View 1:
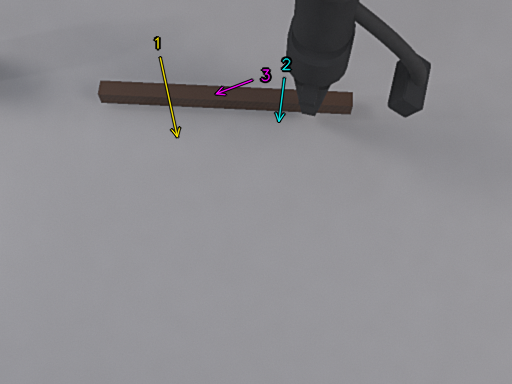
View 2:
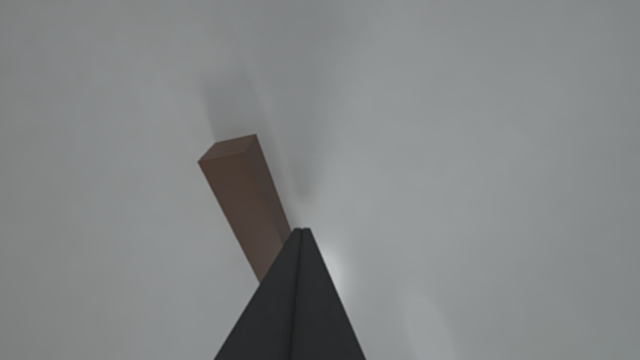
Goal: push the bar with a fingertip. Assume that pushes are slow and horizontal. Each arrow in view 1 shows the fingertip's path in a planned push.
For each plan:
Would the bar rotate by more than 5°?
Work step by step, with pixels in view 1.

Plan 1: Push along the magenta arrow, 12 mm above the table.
Center of mass: (225, 97)
Path: (252, 80) to (216, 93)
Looking along the push, its line passes 7 mm right of the center of mass.
The fingertip meets that side 62° from head-on, so it slides along it, and the force ends up near the center of mass.
Answer: No
